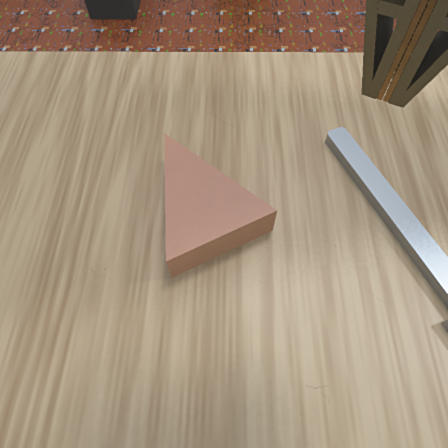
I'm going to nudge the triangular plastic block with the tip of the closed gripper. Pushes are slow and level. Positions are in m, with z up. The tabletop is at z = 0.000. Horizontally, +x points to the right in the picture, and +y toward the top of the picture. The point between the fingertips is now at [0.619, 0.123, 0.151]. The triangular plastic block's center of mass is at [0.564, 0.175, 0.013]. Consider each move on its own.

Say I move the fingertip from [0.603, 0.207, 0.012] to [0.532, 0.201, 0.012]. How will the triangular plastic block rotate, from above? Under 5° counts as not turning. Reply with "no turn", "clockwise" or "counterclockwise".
counterclockwise

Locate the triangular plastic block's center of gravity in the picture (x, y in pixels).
[202, 207]

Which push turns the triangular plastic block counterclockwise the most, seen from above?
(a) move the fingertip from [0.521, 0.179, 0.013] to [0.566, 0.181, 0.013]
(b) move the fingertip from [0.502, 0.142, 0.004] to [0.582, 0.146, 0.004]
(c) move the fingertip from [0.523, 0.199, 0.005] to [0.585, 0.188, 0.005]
(b)

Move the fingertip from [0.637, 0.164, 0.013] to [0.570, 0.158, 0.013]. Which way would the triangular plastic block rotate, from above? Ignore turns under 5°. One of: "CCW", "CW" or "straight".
CW

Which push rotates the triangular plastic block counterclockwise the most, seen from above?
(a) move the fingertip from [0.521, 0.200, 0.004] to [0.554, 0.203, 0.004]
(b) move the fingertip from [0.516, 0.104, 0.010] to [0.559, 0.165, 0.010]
(b)

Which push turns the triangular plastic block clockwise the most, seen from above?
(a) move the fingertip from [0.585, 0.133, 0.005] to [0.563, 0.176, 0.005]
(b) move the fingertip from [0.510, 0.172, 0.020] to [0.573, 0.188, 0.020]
(b)
